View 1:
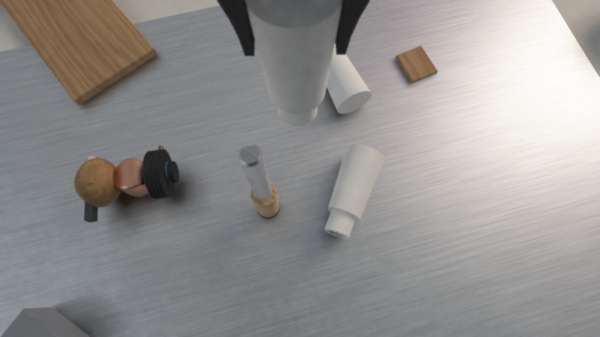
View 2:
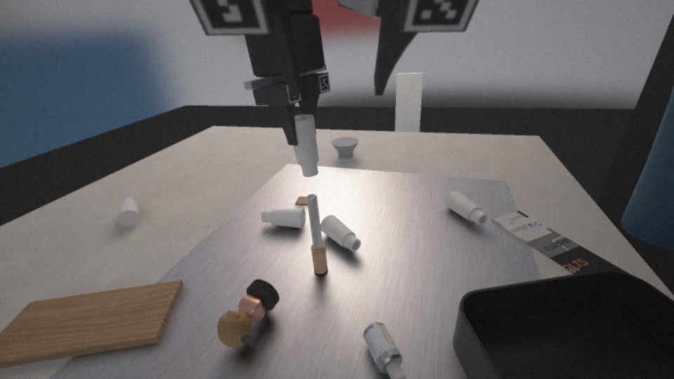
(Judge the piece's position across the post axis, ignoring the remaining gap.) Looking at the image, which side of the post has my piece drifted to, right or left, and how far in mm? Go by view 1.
Right, 23.3 mm

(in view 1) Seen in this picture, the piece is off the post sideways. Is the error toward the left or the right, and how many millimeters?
Toward the right, 23.3 mm

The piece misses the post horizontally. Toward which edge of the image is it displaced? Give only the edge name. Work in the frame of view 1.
right

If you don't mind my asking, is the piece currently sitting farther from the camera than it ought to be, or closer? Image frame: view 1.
farther

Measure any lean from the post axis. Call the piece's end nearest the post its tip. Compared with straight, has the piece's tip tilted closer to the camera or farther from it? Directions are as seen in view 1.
Closer to the camera.
